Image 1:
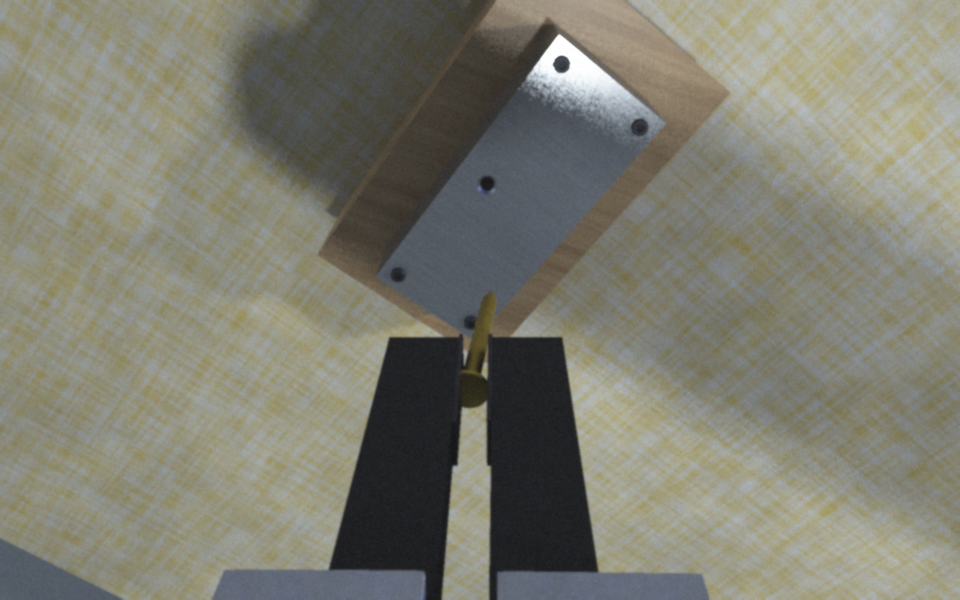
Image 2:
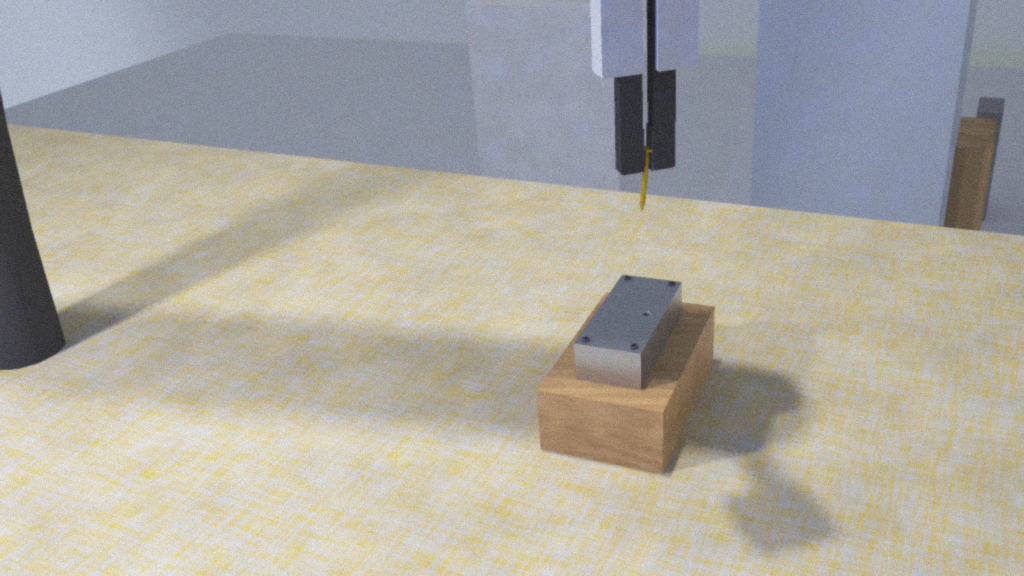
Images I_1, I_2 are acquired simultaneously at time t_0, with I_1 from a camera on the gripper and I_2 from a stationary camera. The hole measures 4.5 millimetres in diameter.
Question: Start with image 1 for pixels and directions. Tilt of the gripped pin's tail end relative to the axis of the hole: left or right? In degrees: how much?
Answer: Left, 5.9°
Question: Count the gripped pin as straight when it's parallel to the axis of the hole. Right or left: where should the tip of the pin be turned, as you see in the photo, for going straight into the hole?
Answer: left
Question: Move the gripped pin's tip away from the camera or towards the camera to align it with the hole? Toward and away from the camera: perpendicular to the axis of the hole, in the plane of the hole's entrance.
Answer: Towards
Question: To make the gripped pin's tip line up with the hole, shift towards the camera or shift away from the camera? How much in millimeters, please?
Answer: Towards, 1.8 mm
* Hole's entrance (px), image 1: (487, 185)
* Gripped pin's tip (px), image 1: (491, 291)
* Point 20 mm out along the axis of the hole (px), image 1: (486, 208)
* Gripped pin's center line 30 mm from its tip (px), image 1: (474, 364)
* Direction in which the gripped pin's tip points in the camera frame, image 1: [0.13, -0.46, 0.88]
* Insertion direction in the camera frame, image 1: [0.02, -0.47, 0.88]
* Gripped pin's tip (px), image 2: (641, 211)
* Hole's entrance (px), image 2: (646, 313)
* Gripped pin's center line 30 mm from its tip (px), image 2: (646, 162)
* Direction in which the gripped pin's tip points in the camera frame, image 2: [-0.03, 0.90, 0.44]
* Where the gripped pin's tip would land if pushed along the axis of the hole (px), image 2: (642, 312)
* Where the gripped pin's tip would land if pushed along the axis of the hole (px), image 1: (493, 190)
